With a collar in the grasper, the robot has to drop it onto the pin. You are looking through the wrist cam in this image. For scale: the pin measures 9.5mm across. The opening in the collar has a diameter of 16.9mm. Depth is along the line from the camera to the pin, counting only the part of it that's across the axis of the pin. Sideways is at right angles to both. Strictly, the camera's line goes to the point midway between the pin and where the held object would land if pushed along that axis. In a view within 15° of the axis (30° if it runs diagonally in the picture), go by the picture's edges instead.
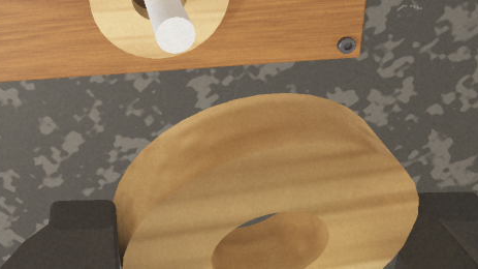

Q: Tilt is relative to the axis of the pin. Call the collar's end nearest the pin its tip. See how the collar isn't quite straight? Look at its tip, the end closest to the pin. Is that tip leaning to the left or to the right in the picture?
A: Left

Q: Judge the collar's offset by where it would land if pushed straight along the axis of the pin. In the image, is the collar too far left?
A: No

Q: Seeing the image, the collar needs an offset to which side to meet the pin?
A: The left

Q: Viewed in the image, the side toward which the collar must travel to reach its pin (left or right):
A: Left

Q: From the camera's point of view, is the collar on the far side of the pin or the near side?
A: The far side

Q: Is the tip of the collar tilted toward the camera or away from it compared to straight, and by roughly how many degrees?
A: Toward the camera, 12°

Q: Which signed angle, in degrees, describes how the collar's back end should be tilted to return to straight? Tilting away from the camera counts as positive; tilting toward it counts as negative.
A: -12°
